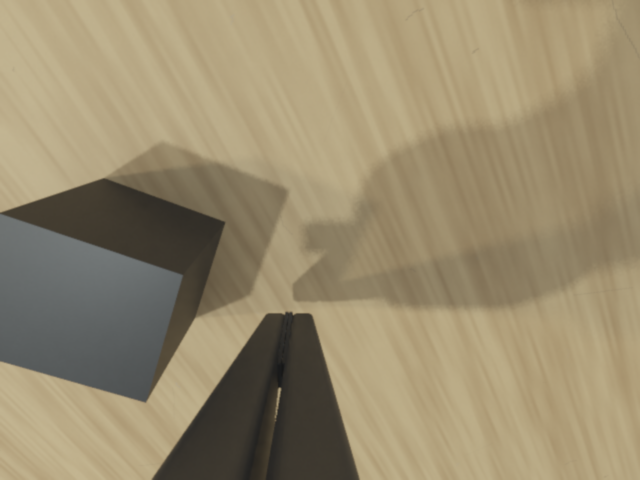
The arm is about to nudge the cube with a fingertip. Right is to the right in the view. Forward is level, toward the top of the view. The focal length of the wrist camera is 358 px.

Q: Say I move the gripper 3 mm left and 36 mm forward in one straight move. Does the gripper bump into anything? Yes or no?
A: No
